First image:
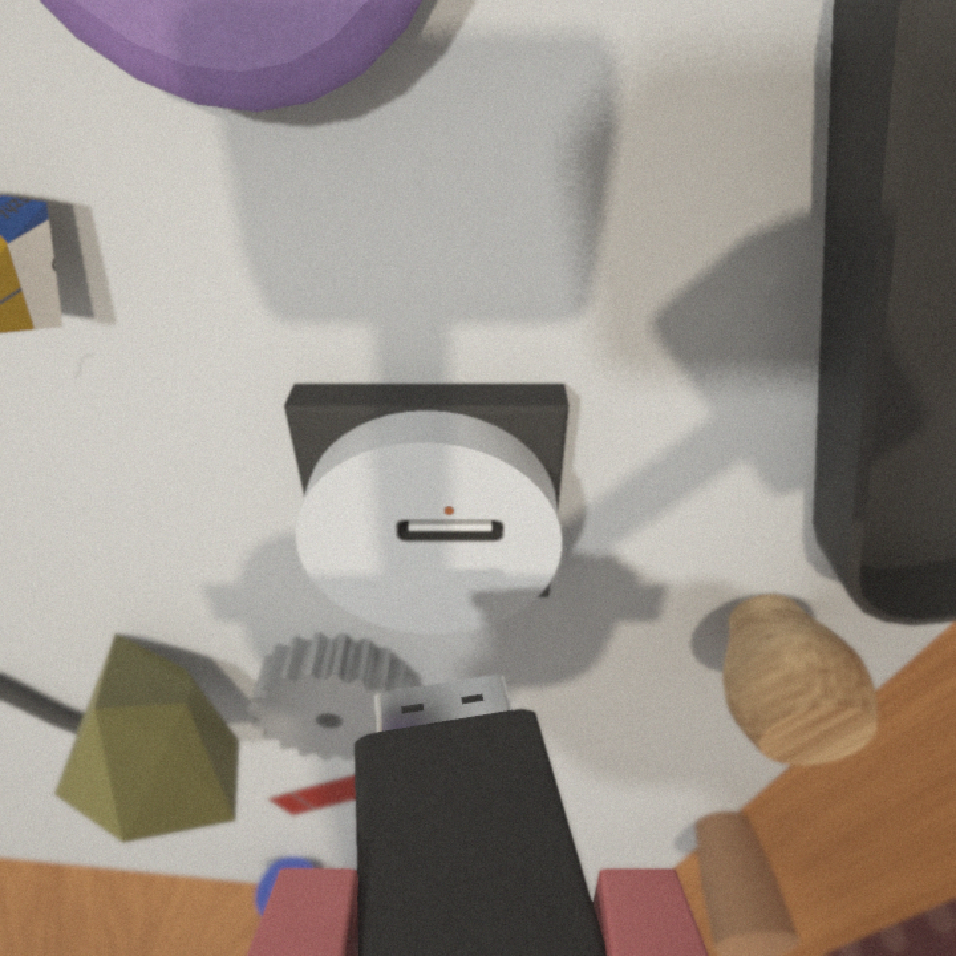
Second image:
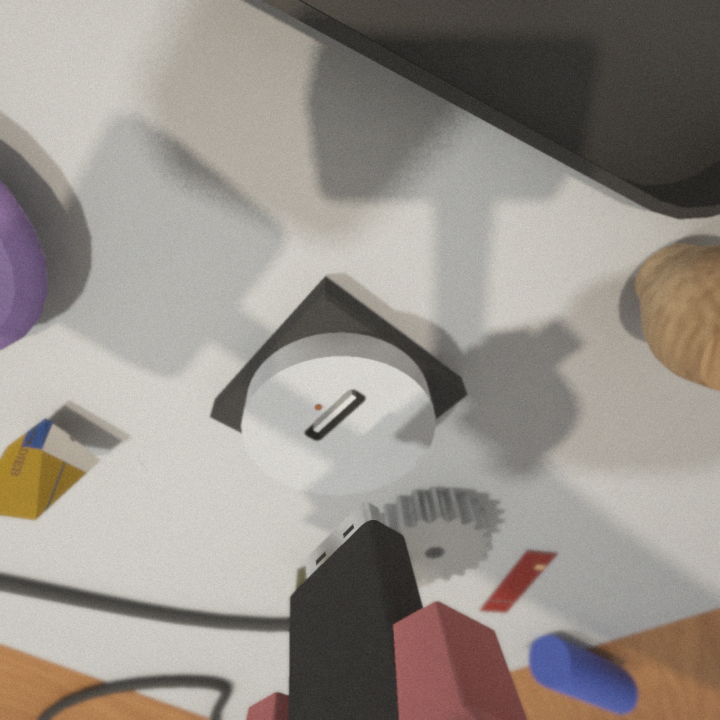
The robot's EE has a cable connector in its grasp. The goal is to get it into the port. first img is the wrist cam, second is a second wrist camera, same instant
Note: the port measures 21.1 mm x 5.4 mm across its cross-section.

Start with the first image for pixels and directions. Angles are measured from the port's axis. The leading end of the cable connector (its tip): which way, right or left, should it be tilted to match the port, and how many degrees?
Right, 10°

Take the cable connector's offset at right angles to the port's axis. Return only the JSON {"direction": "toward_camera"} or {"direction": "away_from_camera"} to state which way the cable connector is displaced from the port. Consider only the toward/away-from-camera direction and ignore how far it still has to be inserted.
{"direction": "away_from_camera"}

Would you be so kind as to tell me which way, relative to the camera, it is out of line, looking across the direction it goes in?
Away from the camera

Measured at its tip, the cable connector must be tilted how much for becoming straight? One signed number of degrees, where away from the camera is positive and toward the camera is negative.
-5°

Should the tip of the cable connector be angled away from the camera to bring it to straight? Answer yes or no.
no
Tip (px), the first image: (439, 692)
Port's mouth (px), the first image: (449, 530)
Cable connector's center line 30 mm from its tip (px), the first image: (473, 901)
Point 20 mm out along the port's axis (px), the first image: (445, 609)
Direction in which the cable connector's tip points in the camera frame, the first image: [-0.18, -0.55, 0.81]
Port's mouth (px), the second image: (334, 416)
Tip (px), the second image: (341, 534)
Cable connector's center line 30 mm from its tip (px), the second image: (359, 680)
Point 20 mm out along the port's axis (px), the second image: (335, 474)
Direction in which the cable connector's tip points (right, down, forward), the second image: [-0.12, -0.44, 0.89]
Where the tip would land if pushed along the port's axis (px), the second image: (338, 420)
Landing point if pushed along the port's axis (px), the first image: (448, 537)

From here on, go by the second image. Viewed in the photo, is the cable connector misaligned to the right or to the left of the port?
Right

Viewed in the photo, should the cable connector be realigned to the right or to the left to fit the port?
Left
